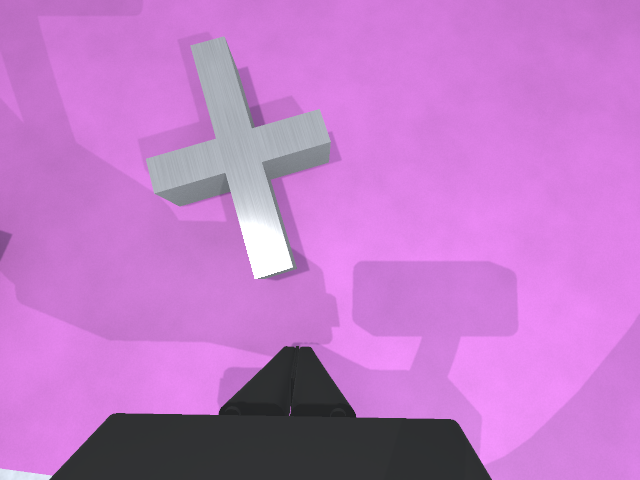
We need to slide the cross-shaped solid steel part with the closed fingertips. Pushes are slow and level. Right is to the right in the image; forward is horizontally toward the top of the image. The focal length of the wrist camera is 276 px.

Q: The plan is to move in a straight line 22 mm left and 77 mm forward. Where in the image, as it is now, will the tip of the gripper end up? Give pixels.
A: (258, 208)

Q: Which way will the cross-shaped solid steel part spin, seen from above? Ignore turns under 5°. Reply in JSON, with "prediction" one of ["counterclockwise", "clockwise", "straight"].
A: {"prediction": "straight"}
